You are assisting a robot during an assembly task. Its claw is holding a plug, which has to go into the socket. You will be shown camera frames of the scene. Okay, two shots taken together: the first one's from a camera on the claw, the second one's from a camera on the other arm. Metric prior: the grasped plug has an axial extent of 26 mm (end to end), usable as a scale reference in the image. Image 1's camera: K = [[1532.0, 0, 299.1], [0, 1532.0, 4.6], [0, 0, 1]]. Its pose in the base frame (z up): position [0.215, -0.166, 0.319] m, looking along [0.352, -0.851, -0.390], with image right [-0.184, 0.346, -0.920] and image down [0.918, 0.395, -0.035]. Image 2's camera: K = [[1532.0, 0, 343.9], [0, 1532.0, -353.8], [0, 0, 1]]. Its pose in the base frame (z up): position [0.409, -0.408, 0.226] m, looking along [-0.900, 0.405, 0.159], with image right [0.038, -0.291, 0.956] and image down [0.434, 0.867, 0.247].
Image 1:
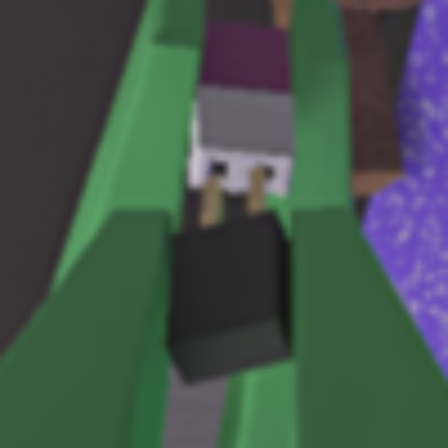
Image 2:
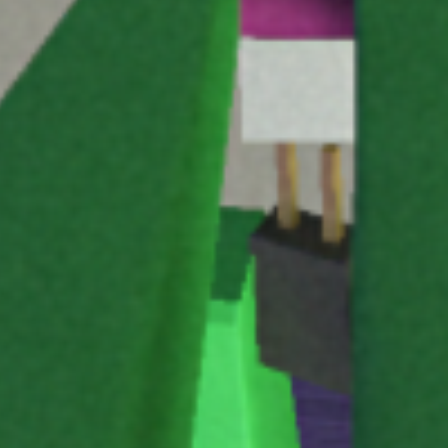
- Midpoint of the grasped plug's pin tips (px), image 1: [236, 177]
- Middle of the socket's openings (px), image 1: [242, 171]
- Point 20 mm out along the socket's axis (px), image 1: [244, 297]
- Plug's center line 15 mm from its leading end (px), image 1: [232, 271]
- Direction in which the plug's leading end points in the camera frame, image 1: [-0.01, -0.52, 0.85]
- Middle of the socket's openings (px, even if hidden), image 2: [298, 126]
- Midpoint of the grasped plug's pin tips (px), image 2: [307, 142]
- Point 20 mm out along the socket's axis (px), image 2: [299, 297]
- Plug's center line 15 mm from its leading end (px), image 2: [312, 269]
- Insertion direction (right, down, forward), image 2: [0.00, -0.96, -0.27]
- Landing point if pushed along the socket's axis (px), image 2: [307, 121]
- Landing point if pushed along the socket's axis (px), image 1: [235, 164]
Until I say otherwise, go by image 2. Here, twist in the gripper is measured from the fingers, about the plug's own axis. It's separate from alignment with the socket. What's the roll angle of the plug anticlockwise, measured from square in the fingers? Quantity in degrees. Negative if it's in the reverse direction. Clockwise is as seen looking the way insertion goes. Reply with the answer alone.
17
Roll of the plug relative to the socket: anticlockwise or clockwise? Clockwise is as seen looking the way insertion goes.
Anticlockwise
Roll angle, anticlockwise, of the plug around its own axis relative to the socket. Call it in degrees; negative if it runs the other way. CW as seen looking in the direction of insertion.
26
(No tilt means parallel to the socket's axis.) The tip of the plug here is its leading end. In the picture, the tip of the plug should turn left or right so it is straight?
right
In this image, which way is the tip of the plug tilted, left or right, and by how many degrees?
Left, 2 degrees
